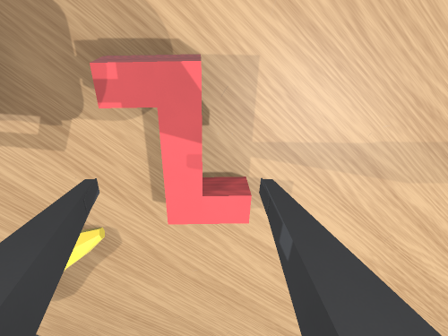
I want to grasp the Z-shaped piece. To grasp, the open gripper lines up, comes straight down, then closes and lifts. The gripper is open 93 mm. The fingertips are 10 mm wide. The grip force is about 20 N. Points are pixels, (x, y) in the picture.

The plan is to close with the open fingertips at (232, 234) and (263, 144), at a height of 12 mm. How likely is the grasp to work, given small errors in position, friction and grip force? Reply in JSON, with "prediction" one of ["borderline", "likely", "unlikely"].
{"prediction": "likely"}
